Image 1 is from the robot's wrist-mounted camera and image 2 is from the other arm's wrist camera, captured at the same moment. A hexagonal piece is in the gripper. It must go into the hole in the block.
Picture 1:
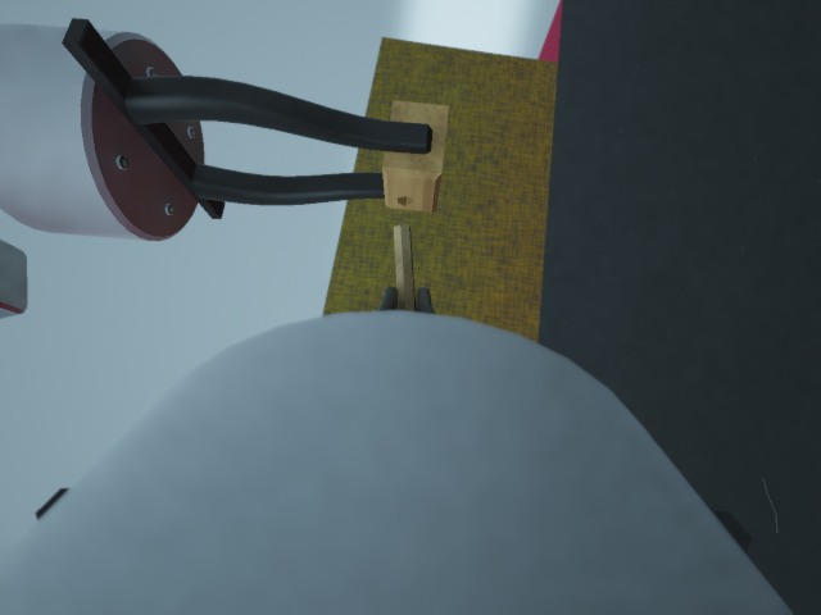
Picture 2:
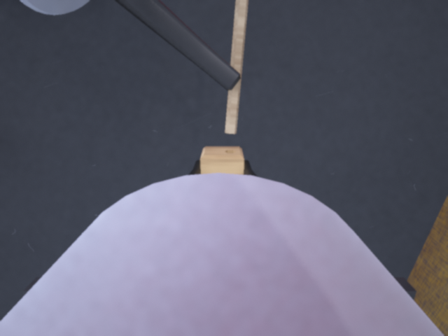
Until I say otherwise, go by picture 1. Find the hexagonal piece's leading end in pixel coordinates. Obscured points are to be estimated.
x=402, y=227
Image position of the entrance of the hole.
x=405, y=201
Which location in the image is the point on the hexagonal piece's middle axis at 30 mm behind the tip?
x=406, y=297
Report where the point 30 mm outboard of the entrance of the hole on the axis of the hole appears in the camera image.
x=396, y=266
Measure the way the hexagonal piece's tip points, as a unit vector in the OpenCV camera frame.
[-0.06, -0.97, 0.22]
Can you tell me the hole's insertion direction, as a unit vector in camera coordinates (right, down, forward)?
[0.12, -0.95, 0.30]
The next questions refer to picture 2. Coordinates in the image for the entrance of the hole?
x=230, y=151
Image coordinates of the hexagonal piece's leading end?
x=230, y=133
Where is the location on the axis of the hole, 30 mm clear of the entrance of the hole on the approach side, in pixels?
x=230, y=106
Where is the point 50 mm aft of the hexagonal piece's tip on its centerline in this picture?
x=237, y=51
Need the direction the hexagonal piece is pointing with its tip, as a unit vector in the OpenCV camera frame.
[-0.08, 0.98, 0.20]
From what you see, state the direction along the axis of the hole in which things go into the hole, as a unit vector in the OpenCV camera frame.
[0.00, 0.93, 0.37]
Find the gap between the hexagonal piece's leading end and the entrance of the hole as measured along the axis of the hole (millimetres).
12.6 mm
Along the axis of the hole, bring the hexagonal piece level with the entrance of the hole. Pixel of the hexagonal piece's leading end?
x=230, y=151
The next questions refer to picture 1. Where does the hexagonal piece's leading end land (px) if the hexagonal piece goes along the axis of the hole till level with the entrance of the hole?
x=405, y=201
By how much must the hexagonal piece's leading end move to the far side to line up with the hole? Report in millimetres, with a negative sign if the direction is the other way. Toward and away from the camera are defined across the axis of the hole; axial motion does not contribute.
0.0
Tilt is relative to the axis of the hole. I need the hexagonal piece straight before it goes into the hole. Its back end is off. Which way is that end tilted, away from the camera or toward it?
Away from the camera.
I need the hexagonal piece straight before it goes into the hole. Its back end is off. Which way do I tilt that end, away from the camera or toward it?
Toward the camera.
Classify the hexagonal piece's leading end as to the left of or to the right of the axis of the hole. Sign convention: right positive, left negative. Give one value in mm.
0.0
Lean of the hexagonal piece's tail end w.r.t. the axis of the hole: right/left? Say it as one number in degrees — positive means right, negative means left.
11
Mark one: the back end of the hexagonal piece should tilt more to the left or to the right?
left
